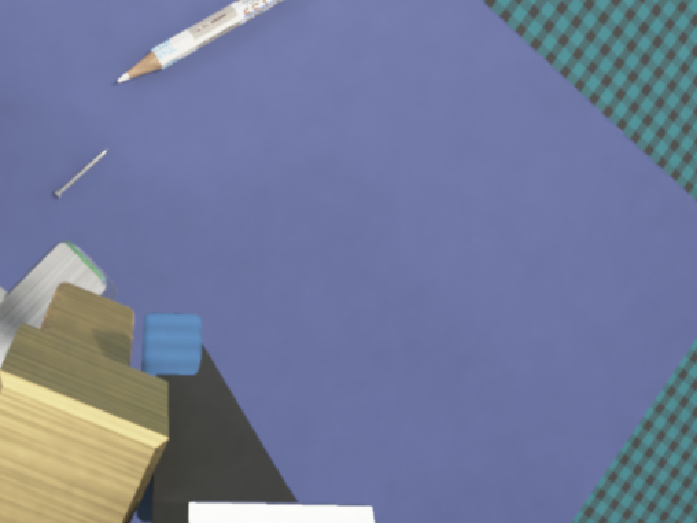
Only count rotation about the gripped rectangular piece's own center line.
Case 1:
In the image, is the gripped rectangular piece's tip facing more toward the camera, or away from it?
Away
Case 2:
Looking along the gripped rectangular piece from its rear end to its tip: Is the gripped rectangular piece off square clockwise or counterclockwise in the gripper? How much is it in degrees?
Clockwise, 21.5°
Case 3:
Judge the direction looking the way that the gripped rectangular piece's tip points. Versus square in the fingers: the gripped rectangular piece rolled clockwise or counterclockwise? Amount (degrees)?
Clockwise, 21.5°
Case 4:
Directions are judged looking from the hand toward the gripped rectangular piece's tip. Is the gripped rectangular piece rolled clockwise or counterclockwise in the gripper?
Clockwise
